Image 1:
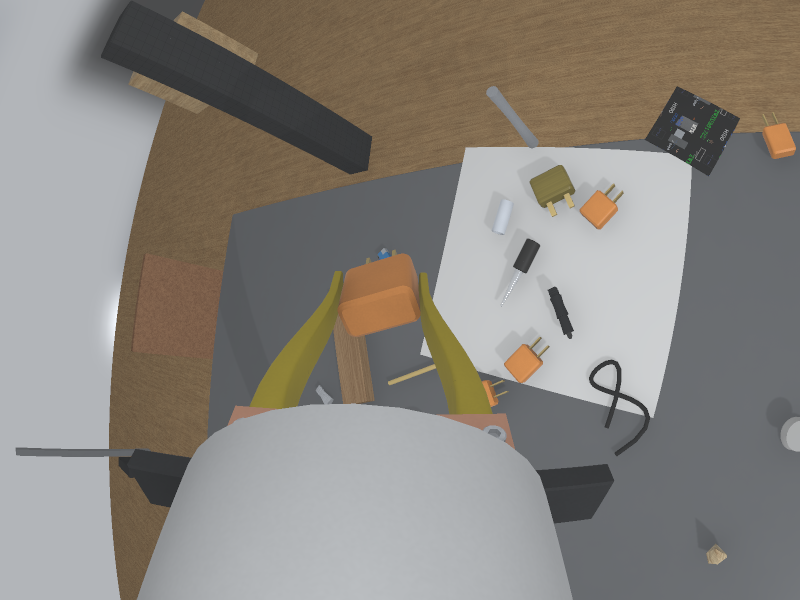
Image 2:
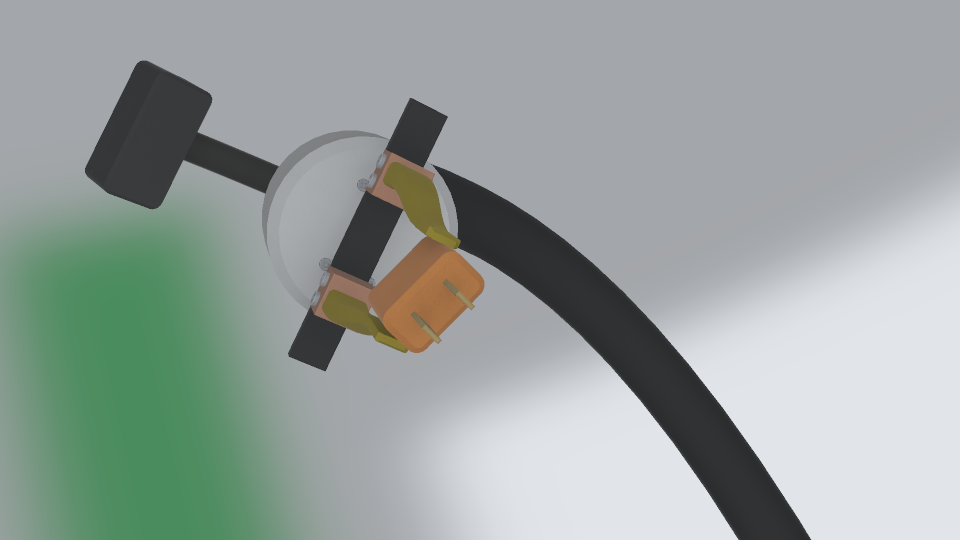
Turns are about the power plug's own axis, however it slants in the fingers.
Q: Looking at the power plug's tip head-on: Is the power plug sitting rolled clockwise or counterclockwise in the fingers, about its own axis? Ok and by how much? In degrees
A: Clockwise, 19.7°

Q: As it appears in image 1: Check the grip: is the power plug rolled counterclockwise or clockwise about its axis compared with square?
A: Counterclockwise
